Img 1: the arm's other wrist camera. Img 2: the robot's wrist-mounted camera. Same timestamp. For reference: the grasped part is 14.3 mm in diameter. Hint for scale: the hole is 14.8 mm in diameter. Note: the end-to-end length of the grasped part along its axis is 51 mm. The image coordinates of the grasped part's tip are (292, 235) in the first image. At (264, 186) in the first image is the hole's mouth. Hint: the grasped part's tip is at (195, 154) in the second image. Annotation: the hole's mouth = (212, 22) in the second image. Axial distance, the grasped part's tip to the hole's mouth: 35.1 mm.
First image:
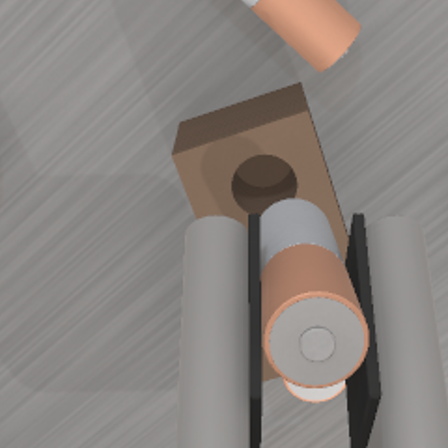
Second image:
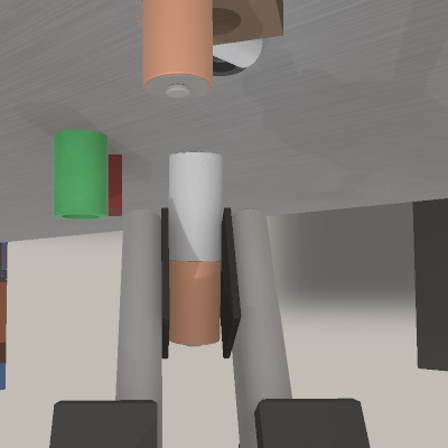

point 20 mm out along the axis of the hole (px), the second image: (213, 96)
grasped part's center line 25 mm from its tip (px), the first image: (302, 279)
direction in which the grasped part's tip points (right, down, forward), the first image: [-0.03, -0.35, 0.94]
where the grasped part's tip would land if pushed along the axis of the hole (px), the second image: (195, 27)
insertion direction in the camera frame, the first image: [-0.02, -0.44, 0.90]
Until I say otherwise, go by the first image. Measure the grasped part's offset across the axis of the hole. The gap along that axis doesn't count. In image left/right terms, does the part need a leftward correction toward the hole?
Yes
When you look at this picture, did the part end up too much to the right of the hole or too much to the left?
right
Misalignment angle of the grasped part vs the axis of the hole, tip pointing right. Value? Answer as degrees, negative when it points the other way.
-1
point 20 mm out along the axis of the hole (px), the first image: (266, 218)
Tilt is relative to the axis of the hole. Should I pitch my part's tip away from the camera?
No.
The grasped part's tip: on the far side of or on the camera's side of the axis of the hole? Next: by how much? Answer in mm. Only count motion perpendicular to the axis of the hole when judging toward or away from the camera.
2 mm to the camera's side
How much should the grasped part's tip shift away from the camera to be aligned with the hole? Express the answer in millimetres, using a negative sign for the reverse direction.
2
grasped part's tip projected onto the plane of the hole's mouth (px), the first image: (285, 175)
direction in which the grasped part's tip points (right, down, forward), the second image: [0.01, -1.00, -0.04]
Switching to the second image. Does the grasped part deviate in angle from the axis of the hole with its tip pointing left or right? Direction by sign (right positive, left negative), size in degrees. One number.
1
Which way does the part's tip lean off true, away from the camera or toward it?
Toward
